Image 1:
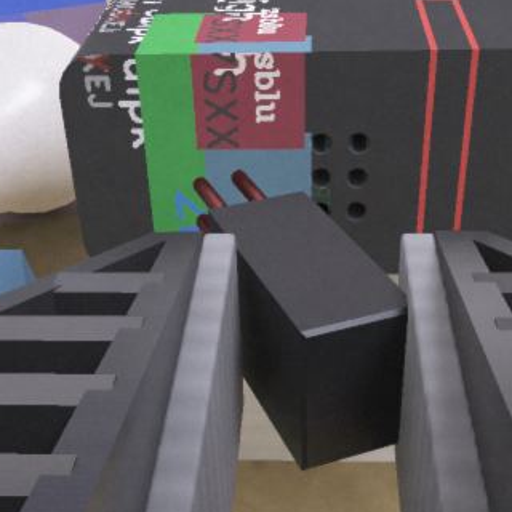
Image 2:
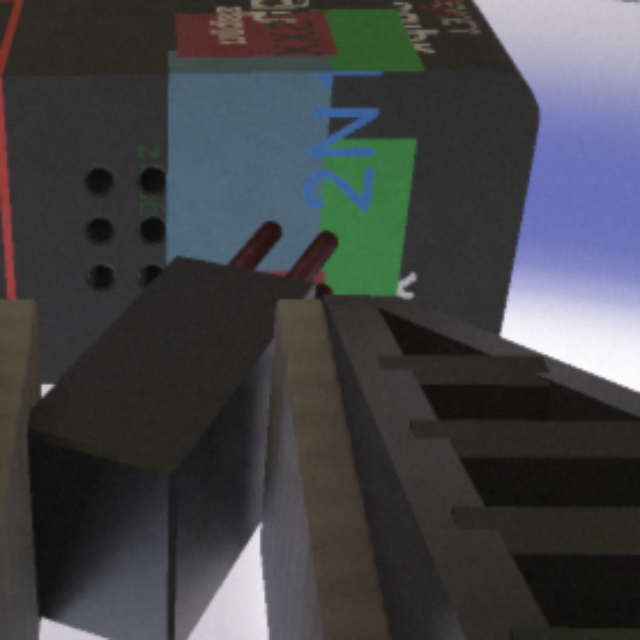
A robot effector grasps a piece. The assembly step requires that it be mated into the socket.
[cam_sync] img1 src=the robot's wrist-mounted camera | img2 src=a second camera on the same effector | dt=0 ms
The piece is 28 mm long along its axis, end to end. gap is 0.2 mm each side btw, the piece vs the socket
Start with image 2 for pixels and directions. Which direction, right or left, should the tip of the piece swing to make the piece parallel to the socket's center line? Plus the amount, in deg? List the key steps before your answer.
Tip at (295, 288)
20 mm back along its center line: (164, 458)
If it were straight, that would be at (328, 477)
The difference has a component of 161.6 px left
At about 20.04 px/mm, that's 161.6 / 20.04 = 8.1 mm
Its back end leans asin(8.1 / 20) = 24° that way, so its tip points right
Answer: 24 deg left
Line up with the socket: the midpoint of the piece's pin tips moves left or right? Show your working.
Tip at (295, 288), socket at (126, 230)
Gap along the axis ≈ 8.1 mm
Pushed straight in, it lands at (285, 230)
Its miss has a component of 158.6 px right
Scale that way ≈ 15.06 px/mm
Offset = 158.6 / 15.06 = 10.5 mm
Answer: left
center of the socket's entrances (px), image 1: (338, 178)
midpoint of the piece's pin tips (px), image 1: (221, 217)
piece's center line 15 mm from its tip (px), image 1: (284, 297)
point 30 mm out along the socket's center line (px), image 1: (345, 362)
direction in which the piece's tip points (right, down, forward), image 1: [-0.35, -0.54, 0.77]
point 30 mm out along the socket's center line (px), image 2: (113, 497)
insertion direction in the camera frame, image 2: [0.06, -0.59, 0.80]
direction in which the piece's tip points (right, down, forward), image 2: [0.46, -0.54, 0.70]
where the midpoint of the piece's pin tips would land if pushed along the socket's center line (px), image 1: (229, 178)
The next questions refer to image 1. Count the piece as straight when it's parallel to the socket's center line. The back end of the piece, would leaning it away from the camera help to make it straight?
Yes
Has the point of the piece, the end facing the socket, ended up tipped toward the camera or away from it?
Away from it
